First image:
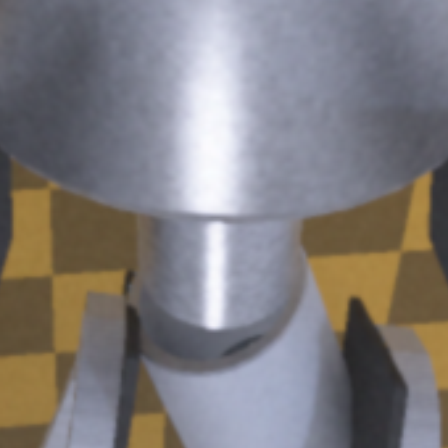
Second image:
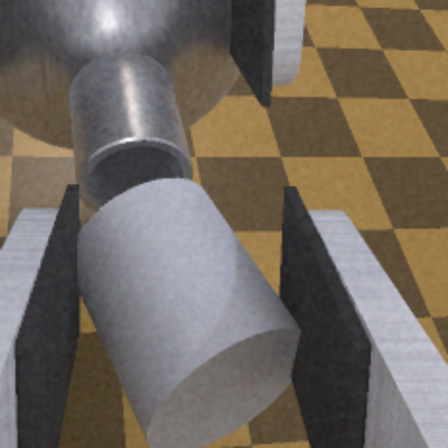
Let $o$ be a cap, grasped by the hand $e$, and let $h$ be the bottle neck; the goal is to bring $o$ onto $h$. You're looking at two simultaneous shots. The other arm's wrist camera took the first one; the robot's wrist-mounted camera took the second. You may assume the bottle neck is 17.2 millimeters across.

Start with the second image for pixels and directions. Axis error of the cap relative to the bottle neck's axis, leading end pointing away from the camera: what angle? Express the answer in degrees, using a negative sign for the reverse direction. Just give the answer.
-3
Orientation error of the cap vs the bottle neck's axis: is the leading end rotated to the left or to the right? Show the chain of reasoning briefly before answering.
Leading end at (141, 235)
20 mm back along its center line: (211, 358)
If it were straight, that would be at (163, 372)
The difference has a component of 50.3 px to the right
At about 8.45 px/mm, that's 50.3 / 8.45 = 6.0 mm
Its tail end leans asin(6.0 / 20) = 17° that way, so its leading end points to the left
So: Left
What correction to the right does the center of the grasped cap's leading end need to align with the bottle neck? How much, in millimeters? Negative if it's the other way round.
+0.5
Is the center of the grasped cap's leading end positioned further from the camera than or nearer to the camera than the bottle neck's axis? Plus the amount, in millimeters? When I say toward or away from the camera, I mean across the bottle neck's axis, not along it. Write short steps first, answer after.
The second image: leading end at (141, 235), bottle neck at (135, 181)
The first image: leading end at (215, 285), bottle neck at (218, 261)
Let g be the gap along the axis, d the offset away from the second image's camera, and s the offset to the right in the second image
s ≈ -0.5 mm
In the second image it looks 7.3 mm out along the axis: 0.74 g + 0.67 d = 7.3
In the first image it looks 2.5 mm out along the axis: 0.67 g - 0.74 d + 0.04 s = 2.5
Solving: g = 7.1 mm, d = 3.0 mm
So: Further, 3.0 mm
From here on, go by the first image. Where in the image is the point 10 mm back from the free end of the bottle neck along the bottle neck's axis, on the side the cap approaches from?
(217, 326)
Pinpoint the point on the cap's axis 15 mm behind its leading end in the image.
(251, 370)
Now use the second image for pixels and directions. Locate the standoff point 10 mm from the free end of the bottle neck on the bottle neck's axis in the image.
(145, 237)
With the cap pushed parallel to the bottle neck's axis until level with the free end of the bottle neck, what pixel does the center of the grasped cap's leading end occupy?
(134, 196)
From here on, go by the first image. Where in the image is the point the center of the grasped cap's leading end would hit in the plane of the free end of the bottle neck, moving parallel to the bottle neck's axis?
(216, 238)
